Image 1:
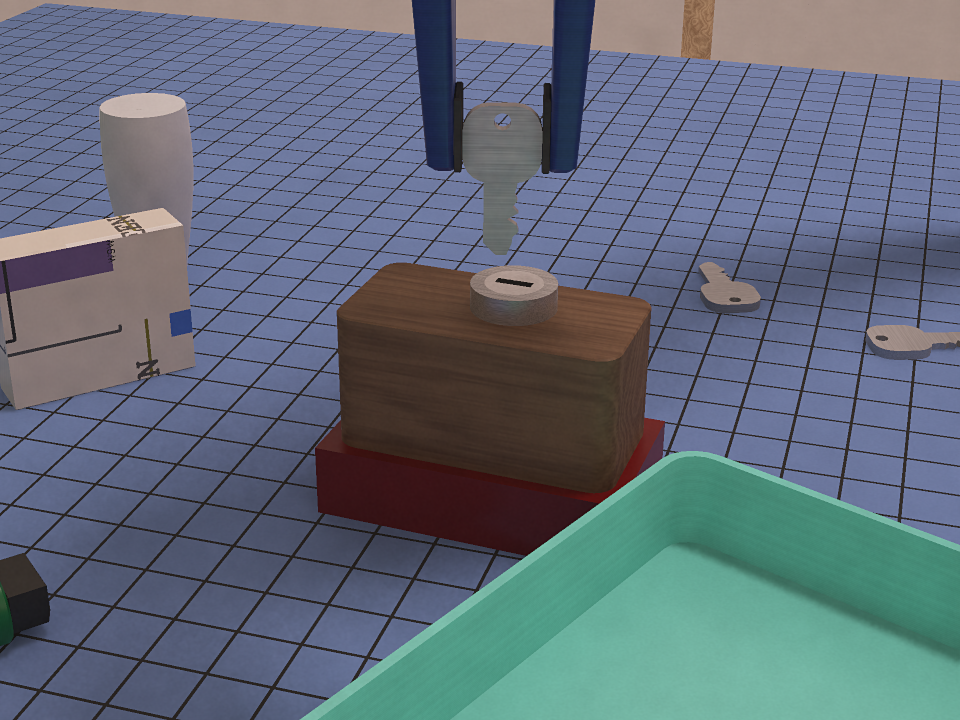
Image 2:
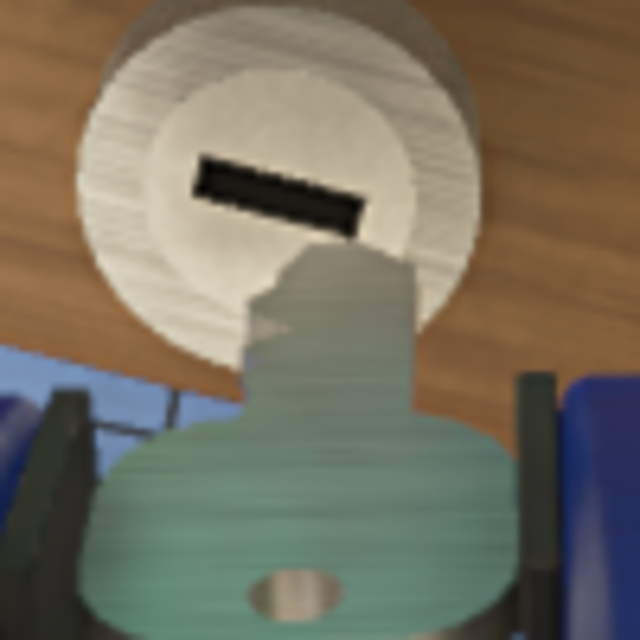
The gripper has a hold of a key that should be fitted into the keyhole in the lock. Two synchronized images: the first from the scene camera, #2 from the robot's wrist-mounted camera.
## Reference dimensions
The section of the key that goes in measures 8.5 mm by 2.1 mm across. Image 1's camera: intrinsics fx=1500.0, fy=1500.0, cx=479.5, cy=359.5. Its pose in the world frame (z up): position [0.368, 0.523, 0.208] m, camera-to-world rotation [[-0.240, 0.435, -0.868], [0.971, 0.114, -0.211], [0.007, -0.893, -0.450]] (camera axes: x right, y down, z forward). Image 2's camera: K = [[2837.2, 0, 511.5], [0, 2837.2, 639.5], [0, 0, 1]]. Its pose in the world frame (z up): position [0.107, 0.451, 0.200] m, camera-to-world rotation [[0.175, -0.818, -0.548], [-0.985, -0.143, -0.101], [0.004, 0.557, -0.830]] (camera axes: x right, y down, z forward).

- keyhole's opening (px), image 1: (514, 282)
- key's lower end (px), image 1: (500, 253)
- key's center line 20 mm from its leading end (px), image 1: (501, 174)
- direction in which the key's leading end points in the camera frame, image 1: [-0.01, 0.90, 0.44]
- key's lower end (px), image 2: (335, 259)
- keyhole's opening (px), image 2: (279, 197)
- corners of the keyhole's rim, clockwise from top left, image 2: (201, 152), (368, 196), (356, 240), (190, 197)
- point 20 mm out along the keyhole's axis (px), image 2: (252, 377)
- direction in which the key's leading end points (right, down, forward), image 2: [-0.01, -0.57, 0.82]
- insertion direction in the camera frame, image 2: [0.00, -0.56, 0.83]
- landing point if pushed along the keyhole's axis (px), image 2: (342, 196)
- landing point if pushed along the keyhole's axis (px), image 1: (500, 282)

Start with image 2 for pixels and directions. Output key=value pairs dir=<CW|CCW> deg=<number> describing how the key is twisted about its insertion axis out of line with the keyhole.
dir=CCW deg=18

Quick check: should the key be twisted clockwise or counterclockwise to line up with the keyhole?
clockwise

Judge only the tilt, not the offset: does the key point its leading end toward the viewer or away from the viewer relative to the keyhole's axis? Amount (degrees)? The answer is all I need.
1° toward

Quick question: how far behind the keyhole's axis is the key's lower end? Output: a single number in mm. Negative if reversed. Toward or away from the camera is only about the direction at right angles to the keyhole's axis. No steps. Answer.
-0.6

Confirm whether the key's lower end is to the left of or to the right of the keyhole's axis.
right

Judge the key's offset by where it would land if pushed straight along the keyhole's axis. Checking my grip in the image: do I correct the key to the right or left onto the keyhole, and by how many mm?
Left, 3.3 mm
